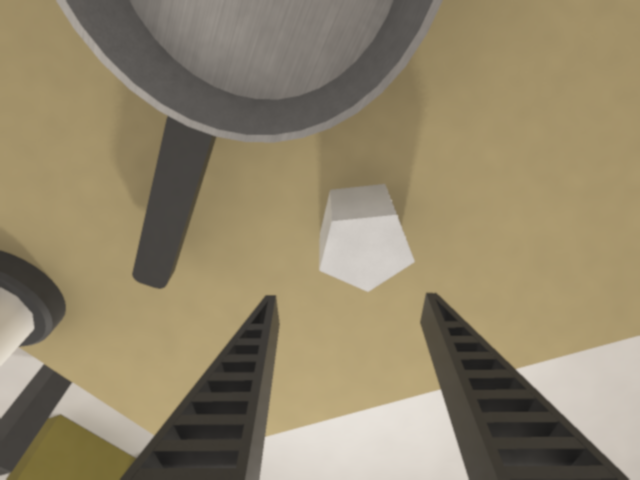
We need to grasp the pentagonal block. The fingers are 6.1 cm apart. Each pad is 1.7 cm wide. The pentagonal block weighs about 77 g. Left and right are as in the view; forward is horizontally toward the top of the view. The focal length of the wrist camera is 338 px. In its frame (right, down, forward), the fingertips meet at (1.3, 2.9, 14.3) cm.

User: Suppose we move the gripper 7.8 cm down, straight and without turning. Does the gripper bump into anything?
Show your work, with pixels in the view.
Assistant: Path of the gripper's tip: (350, 309) to (341, 216)
Height above the table: 9.7 cm to 1.9 cm
After 5.8 cm, a finger hits the pentagonal block at (404, 236).
Answer: Yes
